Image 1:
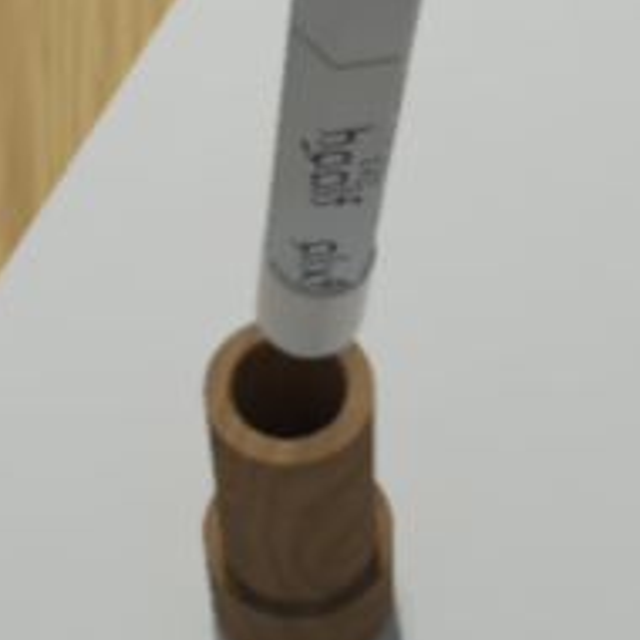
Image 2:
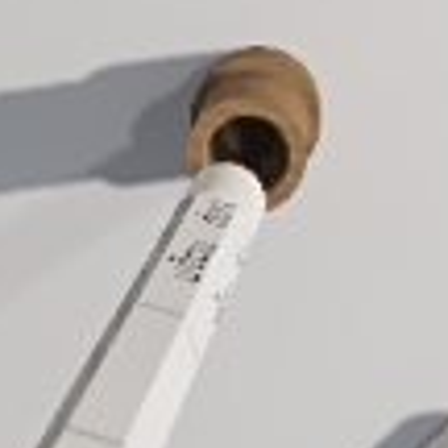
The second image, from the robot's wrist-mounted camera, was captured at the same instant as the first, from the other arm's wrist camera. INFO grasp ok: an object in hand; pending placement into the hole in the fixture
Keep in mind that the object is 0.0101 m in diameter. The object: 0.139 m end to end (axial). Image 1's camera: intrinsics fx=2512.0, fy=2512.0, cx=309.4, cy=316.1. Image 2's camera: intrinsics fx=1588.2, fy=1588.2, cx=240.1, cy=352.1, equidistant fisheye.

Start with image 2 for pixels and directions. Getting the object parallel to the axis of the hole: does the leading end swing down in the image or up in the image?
down
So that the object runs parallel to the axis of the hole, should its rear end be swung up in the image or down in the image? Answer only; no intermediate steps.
up
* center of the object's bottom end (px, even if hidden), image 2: (226, 198)
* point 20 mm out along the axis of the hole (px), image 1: (281, 278)
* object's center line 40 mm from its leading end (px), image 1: (344, 85)
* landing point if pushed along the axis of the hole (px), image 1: (313, 403)
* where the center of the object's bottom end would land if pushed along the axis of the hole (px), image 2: (233, 173)
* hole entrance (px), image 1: (289, 387)
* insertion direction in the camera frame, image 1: [0.03, 0.52, 0.85]
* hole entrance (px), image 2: (246, 156)
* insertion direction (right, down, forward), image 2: [0.05, -0.30, 0.95]
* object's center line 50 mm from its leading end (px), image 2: (151, 346)
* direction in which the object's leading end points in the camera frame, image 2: [0.14, -0.39, 0.91]
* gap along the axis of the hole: 17.2 mm
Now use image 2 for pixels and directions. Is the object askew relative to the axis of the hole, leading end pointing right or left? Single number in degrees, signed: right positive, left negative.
5.5
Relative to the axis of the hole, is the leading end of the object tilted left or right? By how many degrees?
right, 5.5 deg
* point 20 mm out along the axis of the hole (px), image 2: (239, 184)
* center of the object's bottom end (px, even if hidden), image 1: (309, 311)
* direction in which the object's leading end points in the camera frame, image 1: [-0.07, 0.43, 0.90]
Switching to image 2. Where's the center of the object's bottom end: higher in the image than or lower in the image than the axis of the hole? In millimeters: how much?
lower, 2.5 mm
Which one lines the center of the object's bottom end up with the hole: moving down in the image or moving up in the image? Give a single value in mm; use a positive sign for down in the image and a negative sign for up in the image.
-2.5
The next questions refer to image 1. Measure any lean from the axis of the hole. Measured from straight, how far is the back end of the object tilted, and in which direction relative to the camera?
6.0°, toward the camera
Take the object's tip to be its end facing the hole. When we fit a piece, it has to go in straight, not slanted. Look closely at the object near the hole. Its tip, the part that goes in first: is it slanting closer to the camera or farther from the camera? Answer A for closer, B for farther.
B
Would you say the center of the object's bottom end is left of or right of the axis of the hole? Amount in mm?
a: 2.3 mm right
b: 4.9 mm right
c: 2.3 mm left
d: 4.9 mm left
a
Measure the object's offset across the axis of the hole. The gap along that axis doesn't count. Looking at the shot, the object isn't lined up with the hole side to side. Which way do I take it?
Left
